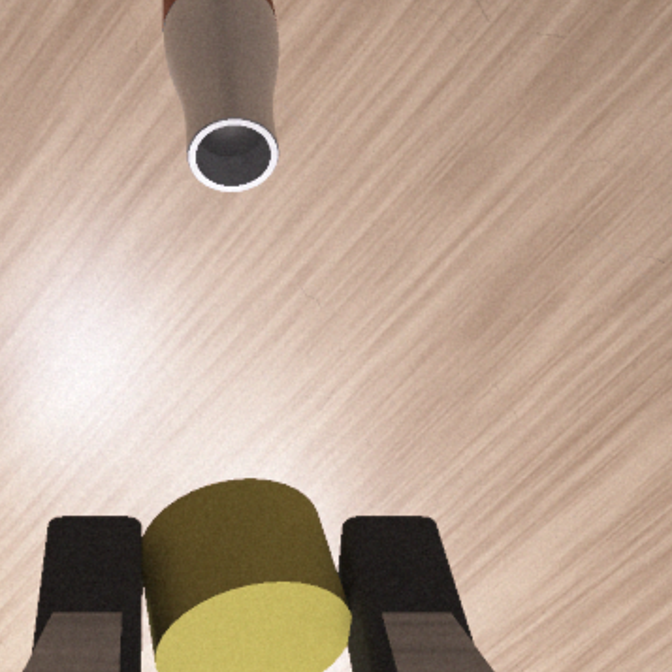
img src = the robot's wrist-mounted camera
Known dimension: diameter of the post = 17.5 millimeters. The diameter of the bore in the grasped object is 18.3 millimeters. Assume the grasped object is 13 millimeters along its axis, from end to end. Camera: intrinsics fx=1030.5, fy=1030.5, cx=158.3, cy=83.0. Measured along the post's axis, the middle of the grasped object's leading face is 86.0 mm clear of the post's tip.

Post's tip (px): (233, 156)
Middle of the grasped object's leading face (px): (229, 538)
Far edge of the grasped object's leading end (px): (235, 593)
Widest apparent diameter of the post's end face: 92 px
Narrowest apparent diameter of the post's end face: 74 px
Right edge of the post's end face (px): (279, 152)
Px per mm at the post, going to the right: 5.3
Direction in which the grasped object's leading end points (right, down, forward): [-0.15, -0.50, 0.85]
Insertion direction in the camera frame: [0.00, -0.53, 0.85]
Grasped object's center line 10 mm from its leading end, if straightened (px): (235, 624)
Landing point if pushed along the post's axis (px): (202, 117)

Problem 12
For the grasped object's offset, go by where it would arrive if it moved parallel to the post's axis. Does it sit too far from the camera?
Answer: No.

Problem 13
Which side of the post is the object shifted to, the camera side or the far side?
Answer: The camera side, 9.4 mm.

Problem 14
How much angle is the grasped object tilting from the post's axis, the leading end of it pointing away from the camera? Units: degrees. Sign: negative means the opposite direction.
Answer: 0.4

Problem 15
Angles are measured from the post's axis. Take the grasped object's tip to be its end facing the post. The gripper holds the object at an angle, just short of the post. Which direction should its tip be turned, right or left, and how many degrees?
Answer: Right, 8.7 degrees

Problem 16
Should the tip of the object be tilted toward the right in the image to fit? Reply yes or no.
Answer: yes
